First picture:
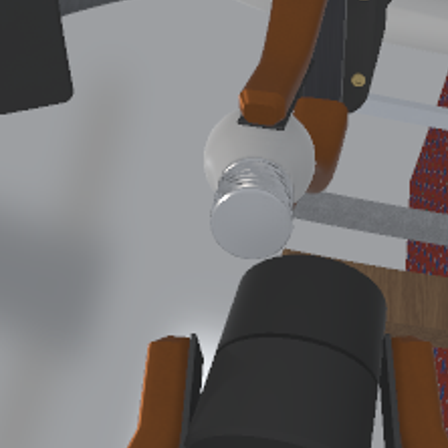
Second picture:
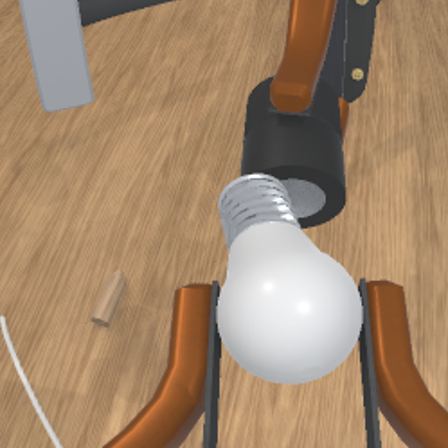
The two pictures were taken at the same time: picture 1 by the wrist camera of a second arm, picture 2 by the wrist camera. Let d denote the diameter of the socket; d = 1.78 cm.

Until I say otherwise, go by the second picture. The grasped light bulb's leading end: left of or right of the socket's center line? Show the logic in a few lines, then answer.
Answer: Leading end at (252, 198), socket at (292, 199)
Gap along the axis ≈ 10.3 mm
Pushed straight in, it lands at (254, 166)
Its miss has a component of 39.3 px left
Scale that way ≈ 3.88 px/mm
Offset = 39.3 / 3.88 = 10.1 mm
Answer: Left

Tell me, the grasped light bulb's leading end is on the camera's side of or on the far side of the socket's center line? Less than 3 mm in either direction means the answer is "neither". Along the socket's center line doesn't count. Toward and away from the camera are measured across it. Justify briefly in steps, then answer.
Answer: The second picture: leading end at (252, 198), socket at (292, 199)
The first picture: leading end at (250, 226), socket at (311, 305)
Let g be the gap along the axis, d the offset away from the second picture's camera, and s the offset to the right in the second picture
s ≈ -10.1 mm
In the second picture it looks 0.0 mm out along the axis: 0.8 g + 0.6 d + 0.02 s = 0.0
In the first picture it looks -14.9 mm across the axis (right is positive): 0.99 d + 0.15 s = -14.9
Solving: g = 10.4 mm, d = -13.5 mm
Answer: Camera's side

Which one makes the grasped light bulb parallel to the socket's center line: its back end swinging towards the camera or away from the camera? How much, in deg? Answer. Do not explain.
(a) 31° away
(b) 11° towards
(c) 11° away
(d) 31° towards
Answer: c

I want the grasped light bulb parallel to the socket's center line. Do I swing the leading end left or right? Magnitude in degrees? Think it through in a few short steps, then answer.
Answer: Leading end at (252, 198)
30 mm back along its center line: (283, 295)
If it were straight, that would be at (244, 312)
The difference has a component of 38.5 px right
At about 5.01 px/mm, that's 38.5 / 5.01 = 7.7 mm
Its back end leans asin(7.7 / 30) = 15° that way, so its leading end points left
Answer: 15° right
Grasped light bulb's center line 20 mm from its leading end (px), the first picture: (256, 184)
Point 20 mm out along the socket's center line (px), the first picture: (326, 235)
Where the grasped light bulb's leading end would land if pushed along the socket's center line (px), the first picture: (237, 263)

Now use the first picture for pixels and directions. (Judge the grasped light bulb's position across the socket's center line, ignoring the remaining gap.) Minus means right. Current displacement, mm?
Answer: 15.5 mm

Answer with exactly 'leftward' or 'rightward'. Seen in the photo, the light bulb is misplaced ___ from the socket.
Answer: leftward
